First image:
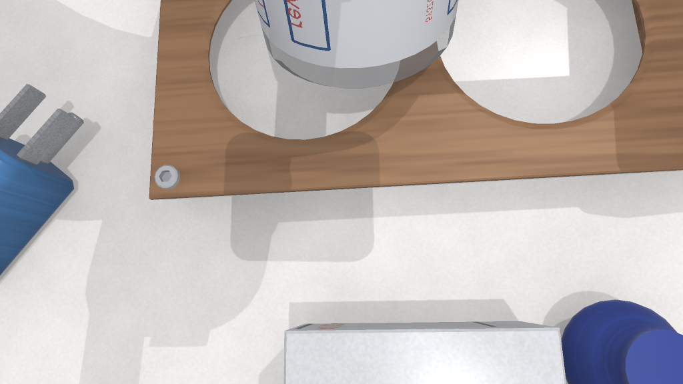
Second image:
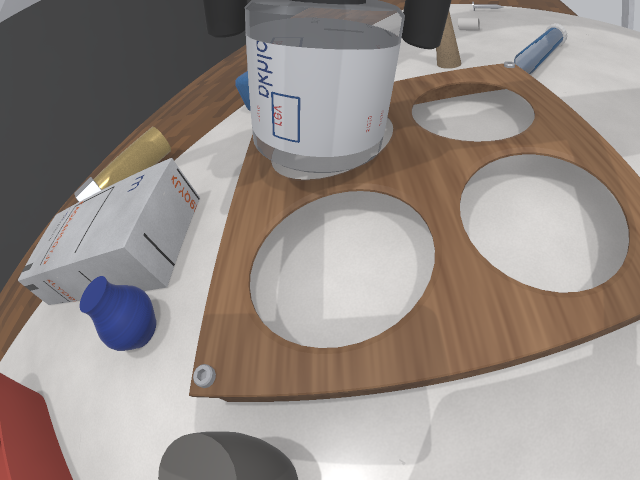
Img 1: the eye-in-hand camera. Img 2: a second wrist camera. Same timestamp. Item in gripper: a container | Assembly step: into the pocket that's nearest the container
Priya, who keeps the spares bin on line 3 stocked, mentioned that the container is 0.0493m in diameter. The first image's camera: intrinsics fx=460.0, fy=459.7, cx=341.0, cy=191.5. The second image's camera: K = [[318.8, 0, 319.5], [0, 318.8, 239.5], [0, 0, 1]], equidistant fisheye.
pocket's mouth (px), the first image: [303, 45]
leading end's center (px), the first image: [358, 27]
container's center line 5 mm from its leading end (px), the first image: [357, 11]
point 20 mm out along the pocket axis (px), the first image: [289, 1]
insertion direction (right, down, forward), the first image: [0.08, 0.22, 0.97]
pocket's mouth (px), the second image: [329, 136]
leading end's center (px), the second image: [317, 137]
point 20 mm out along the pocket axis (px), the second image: [314, 97]
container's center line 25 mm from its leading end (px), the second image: [321, 77]
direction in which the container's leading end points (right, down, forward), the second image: [-0.05, 0.65, 0.76]
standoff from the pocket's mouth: 10 mm
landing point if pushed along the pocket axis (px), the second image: [325, 157]
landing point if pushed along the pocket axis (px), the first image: [359, 47]
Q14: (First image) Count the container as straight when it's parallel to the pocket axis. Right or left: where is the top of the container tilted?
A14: right
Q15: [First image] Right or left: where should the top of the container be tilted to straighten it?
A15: left
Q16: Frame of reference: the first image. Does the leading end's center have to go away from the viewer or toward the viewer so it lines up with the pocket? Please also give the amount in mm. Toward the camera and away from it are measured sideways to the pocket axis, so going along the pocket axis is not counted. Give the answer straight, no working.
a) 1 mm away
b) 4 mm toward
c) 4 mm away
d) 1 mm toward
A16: c
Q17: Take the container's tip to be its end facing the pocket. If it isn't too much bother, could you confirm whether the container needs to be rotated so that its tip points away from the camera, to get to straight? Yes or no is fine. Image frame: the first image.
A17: Yes
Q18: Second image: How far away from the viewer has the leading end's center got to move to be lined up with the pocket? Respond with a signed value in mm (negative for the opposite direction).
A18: +16
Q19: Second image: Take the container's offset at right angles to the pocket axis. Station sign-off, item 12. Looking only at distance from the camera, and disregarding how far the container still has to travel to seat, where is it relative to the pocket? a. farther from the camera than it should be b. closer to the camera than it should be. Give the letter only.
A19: b
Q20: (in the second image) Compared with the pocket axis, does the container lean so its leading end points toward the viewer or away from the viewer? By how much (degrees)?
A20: 4.4 degrees away
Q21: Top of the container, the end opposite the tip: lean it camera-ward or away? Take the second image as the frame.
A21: Away
